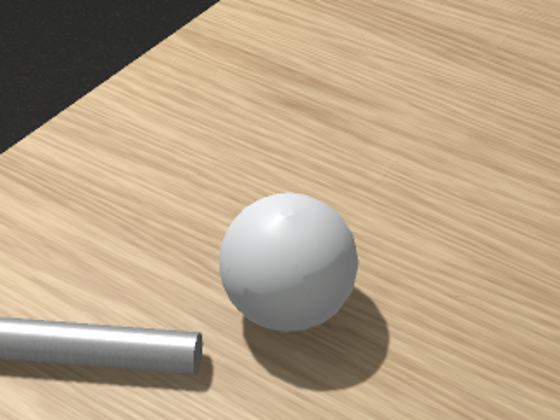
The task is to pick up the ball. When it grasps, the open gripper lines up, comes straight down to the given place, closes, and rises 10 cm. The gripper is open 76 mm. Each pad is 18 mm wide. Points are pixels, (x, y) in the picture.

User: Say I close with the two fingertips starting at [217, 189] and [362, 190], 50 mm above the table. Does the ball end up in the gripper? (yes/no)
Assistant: no
